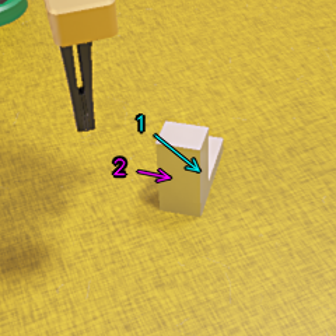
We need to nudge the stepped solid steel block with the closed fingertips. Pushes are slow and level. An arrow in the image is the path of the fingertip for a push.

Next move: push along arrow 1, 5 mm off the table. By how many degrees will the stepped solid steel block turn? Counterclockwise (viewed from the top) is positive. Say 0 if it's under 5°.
-36
